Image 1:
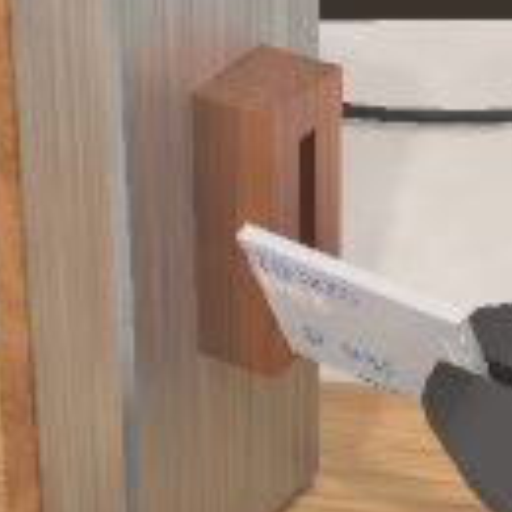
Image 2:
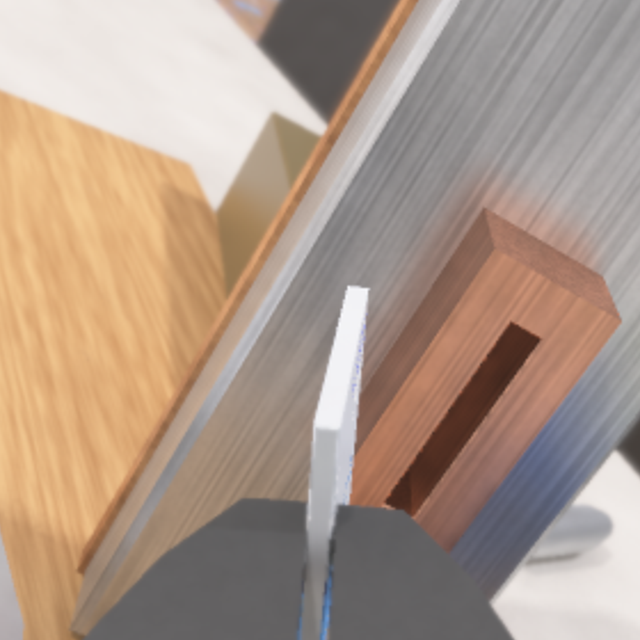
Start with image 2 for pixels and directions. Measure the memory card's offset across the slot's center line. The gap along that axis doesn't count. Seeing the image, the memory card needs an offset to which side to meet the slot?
The right

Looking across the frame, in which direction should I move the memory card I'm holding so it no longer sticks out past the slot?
To the right.

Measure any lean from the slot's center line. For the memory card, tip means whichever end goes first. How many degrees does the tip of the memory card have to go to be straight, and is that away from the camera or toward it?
4°, toward the camera

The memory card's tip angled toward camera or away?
away

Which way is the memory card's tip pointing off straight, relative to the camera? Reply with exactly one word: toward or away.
away

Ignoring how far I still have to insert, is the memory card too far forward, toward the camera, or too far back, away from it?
It's too far forward.

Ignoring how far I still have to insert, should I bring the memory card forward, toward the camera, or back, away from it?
I should bring it back.

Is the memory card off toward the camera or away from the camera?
toward the camera

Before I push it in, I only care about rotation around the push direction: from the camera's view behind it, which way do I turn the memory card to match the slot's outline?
Clockwise

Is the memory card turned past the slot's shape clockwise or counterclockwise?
counterclockwise

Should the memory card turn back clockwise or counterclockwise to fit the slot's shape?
clockwise

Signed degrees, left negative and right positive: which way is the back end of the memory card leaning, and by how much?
-5°

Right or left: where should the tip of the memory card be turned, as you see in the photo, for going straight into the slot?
left

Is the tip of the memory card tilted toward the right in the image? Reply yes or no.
yes
